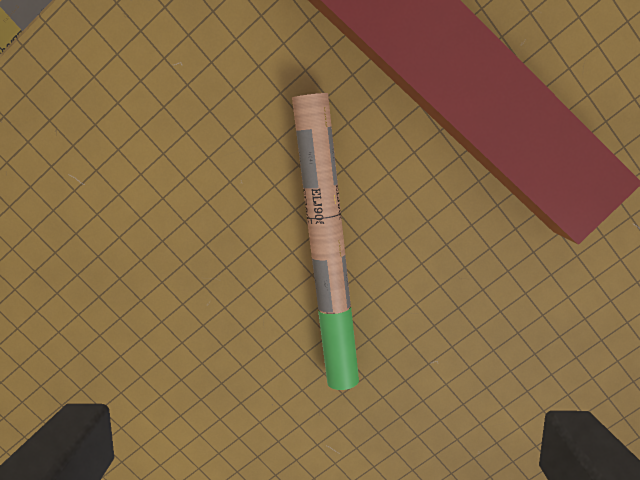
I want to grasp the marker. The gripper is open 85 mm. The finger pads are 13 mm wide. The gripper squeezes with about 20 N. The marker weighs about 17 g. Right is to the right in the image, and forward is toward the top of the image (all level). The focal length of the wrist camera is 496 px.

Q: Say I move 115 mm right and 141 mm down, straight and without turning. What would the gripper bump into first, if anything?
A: Nothing

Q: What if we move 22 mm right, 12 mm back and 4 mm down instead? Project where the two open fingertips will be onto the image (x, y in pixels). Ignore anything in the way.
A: [228, 471] and [632, 478]
